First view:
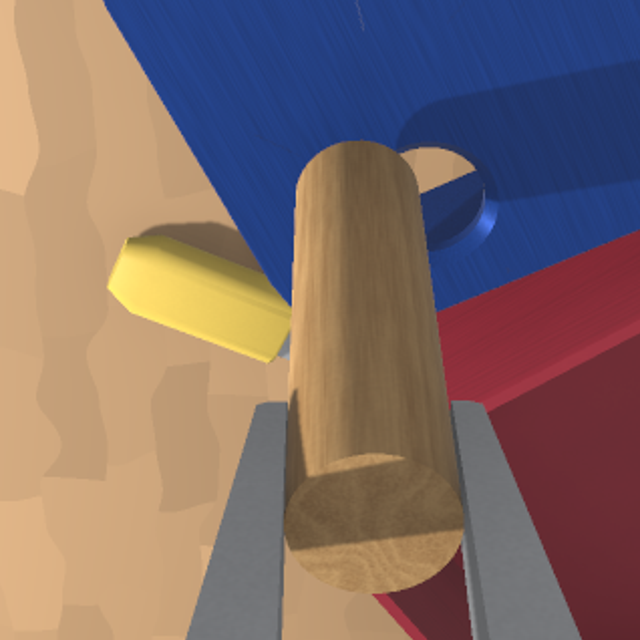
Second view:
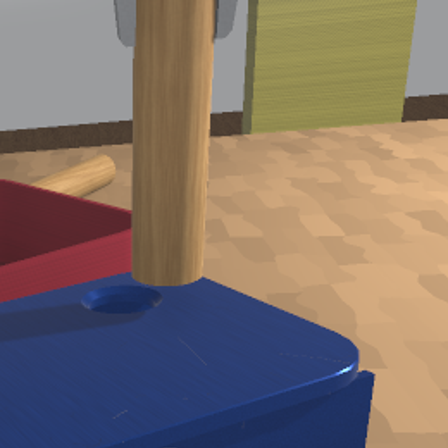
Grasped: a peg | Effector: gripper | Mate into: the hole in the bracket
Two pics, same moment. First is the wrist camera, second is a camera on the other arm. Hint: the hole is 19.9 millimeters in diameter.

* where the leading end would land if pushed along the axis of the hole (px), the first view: (355, 171)
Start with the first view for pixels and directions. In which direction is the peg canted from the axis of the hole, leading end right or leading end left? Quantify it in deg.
0°
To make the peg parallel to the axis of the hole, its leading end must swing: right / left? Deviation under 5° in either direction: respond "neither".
neither
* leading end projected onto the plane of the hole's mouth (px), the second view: (166, 304)
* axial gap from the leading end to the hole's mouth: 9.2 mm
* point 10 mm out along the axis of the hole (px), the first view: (431, 236)
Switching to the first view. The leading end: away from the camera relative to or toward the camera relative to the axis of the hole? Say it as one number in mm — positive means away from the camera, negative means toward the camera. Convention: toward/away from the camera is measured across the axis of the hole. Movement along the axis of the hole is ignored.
-8.3
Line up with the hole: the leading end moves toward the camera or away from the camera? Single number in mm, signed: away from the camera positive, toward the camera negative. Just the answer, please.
8.3
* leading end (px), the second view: (166, 273)
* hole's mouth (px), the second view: (121, 299)
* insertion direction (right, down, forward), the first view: [0.00, -0.55, 0.83]
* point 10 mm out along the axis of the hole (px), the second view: (121, 266)
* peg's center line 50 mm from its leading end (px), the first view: (366, 370)
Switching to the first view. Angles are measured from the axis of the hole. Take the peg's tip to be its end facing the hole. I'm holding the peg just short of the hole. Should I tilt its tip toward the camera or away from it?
Toward the camera.
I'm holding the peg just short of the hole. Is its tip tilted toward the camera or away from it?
Away from the camera.
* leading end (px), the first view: (357, 197)
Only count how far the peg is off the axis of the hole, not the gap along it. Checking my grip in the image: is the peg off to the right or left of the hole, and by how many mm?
Left, 11.1 mm
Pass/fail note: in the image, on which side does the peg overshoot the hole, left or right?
Left
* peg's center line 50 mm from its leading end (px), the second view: (171, 88)
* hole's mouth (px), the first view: (427, 206)
